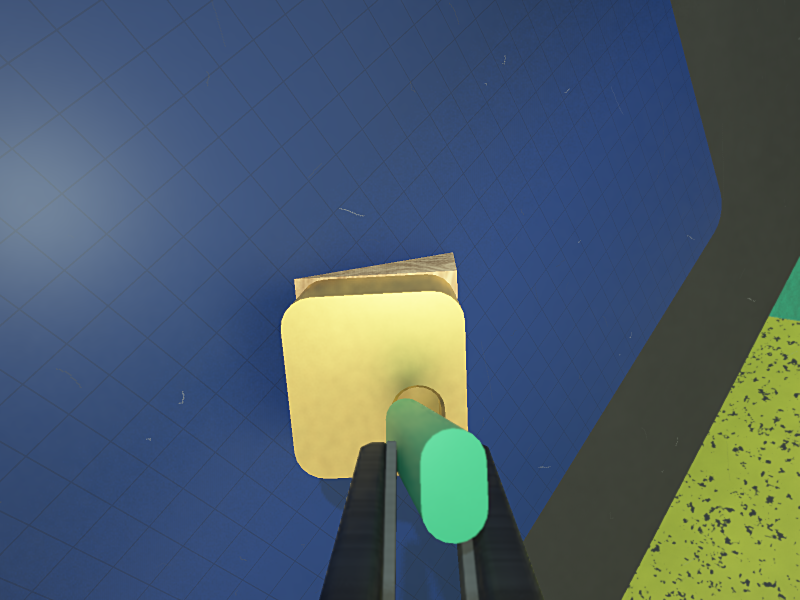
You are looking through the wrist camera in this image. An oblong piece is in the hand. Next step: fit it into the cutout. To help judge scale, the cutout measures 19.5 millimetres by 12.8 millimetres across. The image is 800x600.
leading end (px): (406, 432)
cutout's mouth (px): (418, 421)
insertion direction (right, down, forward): [0.00, -0.23, 0.97]
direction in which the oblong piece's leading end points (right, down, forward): [-0.13, 0.10, 0.99]
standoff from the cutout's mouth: 1.01 cm
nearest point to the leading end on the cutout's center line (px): (419, 439)
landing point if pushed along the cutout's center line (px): (406, 414)
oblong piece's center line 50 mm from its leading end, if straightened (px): (407, 579)
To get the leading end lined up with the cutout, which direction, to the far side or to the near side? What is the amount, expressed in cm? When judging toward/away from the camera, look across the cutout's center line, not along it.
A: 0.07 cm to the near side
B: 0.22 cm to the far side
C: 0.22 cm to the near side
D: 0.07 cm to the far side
B
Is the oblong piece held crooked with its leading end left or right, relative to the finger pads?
left
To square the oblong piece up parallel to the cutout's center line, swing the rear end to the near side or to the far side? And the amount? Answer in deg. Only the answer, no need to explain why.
far side, 18.8°
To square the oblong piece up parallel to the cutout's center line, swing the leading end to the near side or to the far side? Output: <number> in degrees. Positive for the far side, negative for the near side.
-18.8
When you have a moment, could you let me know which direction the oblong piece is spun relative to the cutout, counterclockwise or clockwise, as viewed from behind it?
Clockwise
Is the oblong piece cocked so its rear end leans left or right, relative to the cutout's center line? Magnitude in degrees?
right, 8.3°
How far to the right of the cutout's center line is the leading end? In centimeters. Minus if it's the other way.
-0.34
